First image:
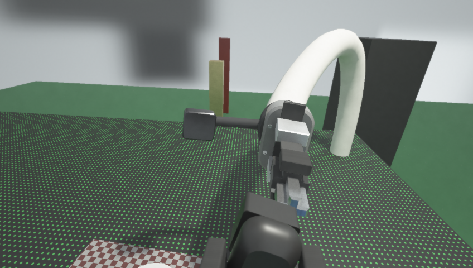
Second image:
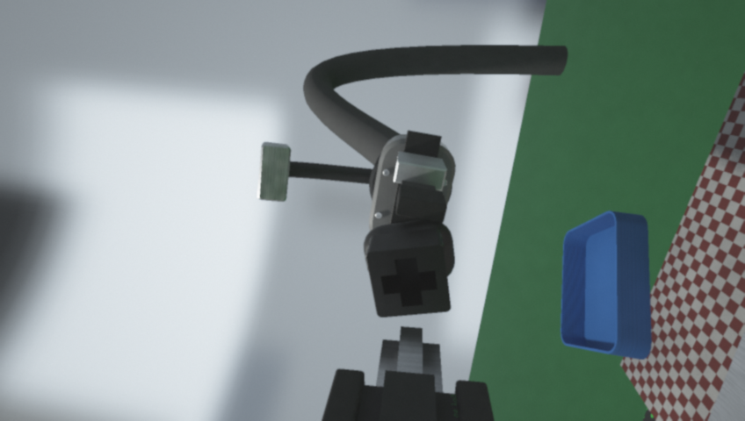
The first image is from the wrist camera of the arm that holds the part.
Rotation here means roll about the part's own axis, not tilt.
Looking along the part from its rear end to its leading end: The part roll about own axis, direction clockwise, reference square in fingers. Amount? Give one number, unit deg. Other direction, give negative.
18.9

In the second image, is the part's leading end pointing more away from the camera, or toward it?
toward

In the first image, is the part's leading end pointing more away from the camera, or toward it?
away

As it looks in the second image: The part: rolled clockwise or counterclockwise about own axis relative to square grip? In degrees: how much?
18.9 deg counterclockwise
